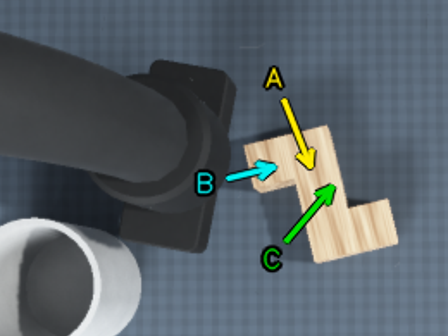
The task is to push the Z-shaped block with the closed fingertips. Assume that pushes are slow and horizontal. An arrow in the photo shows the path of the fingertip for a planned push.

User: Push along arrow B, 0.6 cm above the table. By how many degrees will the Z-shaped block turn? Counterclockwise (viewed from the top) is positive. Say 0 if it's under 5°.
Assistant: -16

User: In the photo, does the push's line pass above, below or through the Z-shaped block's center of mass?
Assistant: Above it

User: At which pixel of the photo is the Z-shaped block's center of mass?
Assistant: (322, 195)

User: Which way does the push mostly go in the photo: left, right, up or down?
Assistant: right

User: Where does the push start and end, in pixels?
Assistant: From (228, 178) to (273, 167)
